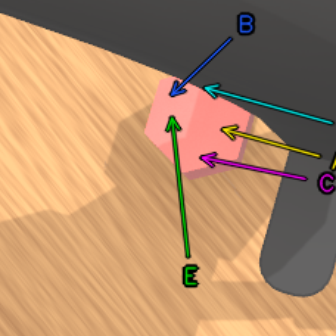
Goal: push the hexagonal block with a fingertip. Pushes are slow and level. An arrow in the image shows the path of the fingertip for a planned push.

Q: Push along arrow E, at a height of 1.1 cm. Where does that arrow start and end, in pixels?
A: From [188, 256] to [172, 118]

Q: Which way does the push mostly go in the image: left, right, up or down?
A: up

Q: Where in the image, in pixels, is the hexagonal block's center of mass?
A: [201, 125]

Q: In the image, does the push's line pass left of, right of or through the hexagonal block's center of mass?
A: Left of it

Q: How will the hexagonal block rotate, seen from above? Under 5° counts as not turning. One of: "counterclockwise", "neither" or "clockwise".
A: clockwise
